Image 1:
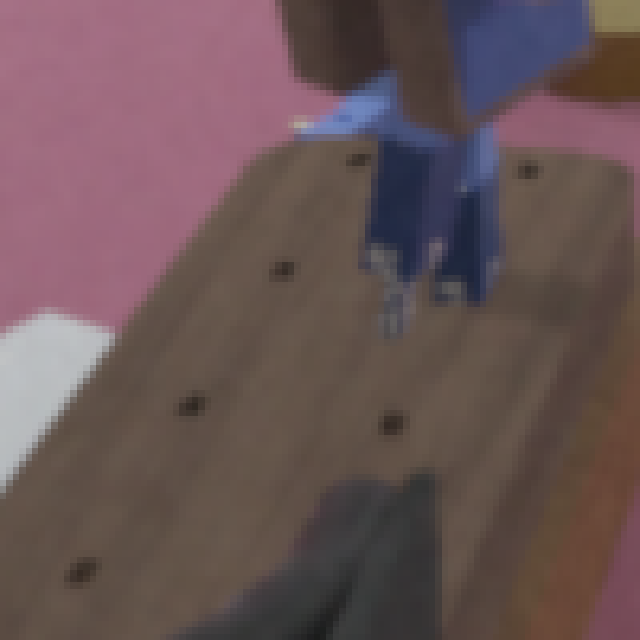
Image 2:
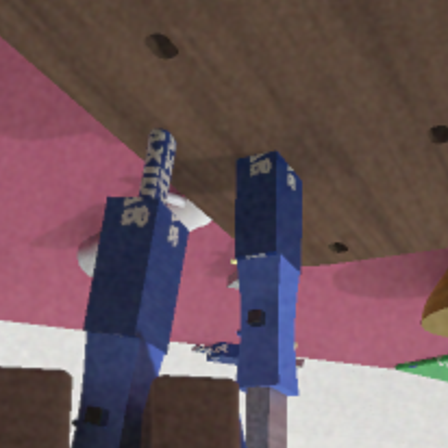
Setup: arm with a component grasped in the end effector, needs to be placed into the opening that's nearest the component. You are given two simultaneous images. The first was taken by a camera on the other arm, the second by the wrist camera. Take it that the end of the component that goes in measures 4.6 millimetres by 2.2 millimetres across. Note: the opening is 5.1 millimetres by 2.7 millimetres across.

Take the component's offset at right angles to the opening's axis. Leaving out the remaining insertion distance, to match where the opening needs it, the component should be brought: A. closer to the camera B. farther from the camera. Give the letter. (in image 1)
A

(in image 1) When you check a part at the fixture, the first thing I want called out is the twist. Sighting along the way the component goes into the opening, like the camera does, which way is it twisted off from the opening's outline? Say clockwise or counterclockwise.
clockwise

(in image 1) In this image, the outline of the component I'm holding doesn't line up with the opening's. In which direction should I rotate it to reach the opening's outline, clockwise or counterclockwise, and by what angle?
Counterclockwise, 9°.

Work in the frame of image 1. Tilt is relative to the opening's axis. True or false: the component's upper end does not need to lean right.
true
